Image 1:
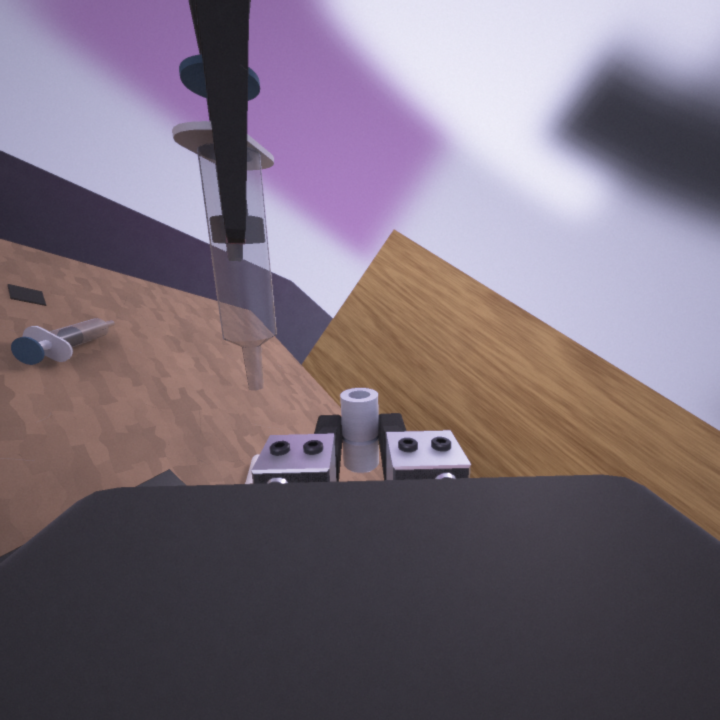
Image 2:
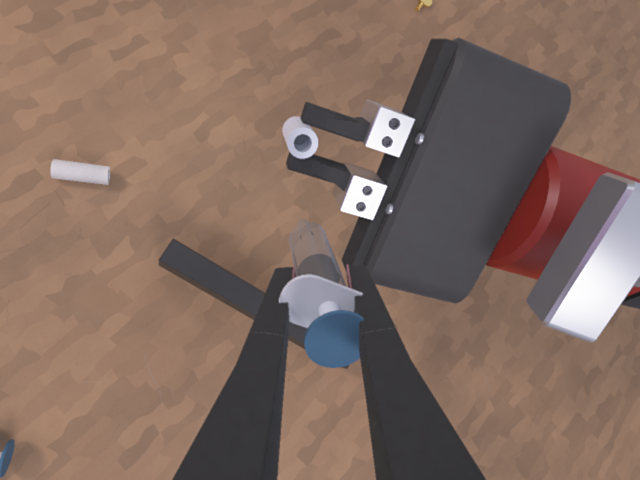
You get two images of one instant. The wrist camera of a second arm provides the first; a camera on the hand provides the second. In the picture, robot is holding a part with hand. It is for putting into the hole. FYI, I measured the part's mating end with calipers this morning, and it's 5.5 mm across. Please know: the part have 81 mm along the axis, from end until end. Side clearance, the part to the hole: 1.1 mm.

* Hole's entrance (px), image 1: [359, 394]
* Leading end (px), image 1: [256, 387]
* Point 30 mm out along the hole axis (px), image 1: [356, 306]
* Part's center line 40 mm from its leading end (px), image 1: [240, 252]
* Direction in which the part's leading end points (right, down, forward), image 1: [0.03, 0.97, 0.26]
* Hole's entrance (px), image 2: [302, 143]
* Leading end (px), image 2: [302, 222]
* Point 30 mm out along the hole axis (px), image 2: [312, 162]
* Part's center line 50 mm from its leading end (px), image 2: [320, 282]
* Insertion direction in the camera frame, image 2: [-0.15, -0.43, 0.89]
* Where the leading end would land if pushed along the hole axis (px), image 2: [300, 216]
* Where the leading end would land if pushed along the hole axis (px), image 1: [258, 408]

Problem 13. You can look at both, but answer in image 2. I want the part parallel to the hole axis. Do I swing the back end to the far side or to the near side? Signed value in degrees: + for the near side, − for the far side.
0.0

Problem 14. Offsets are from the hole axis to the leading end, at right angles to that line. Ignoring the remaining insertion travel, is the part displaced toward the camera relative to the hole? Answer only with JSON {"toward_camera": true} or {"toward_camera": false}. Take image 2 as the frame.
{"toward_camera": false}

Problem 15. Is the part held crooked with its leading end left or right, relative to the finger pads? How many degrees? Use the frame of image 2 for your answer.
Left, 8.2 deg
